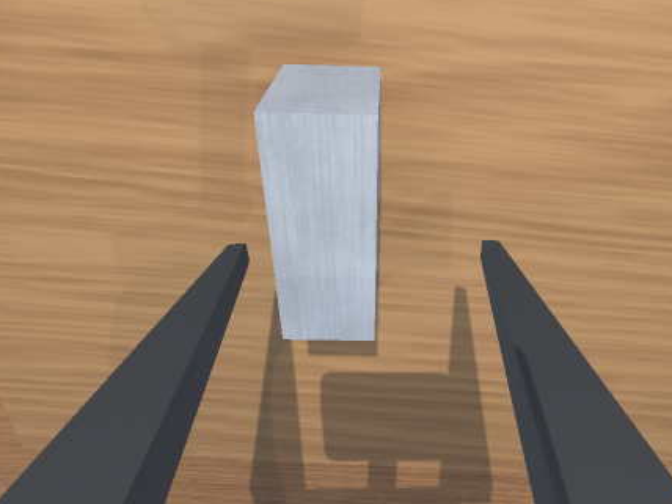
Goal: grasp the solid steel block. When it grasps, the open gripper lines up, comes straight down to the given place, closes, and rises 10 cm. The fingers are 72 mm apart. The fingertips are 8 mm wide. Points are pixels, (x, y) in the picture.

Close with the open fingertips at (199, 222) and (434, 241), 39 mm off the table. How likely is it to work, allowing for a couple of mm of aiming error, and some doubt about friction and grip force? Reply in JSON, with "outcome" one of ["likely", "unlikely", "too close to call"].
{"outcome": "too close to call"}
